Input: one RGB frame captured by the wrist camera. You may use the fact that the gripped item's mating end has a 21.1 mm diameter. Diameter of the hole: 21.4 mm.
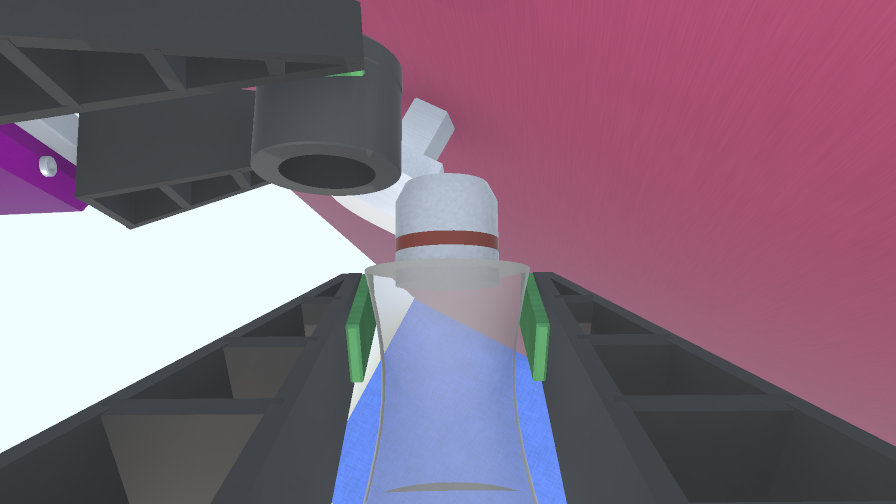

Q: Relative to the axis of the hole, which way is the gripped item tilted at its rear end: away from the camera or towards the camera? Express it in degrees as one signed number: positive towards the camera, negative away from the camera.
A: -3
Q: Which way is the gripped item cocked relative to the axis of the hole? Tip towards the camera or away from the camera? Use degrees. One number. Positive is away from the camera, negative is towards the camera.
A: -3
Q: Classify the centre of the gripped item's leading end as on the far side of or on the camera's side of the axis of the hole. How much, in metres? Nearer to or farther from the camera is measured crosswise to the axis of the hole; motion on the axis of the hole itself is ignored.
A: 0.0104 m to the camera's side
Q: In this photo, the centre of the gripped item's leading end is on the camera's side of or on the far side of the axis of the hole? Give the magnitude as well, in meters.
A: 0.0104 m to the camera's side
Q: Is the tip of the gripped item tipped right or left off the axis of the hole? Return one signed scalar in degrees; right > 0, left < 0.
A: -1
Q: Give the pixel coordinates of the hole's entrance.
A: [327, 173]
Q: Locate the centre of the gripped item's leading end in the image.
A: [446, 185]
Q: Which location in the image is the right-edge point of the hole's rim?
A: [375, 174]
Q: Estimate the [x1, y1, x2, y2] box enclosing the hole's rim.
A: [278, 154, 375, 188]
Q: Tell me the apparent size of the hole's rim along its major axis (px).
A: 97
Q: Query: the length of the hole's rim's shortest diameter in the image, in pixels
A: 33
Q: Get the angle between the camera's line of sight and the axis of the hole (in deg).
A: 70
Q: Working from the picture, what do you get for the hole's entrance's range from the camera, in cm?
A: 12.6 cm
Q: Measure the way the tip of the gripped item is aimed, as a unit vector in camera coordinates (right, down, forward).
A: [-0.01, -0.99, 0.16]
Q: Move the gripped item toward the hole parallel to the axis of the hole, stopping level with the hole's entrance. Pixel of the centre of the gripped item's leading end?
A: [446, 160]
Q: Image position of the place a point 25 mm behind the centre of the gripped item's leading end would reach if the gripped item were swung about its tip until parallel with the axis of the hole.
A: [447, 305]
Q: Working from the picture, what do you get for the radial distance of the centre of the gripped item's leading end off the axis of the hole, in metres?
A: 0.0275
